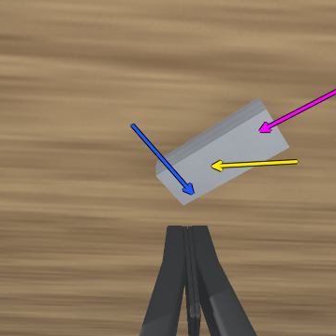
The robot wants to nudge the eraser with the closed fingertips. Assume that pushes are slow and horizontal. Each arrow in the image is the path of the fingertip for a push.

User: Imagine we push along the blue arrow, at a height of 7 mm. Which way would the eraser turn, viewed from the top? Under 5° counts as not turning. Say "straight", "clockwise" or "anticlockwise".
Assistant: anticlockwise
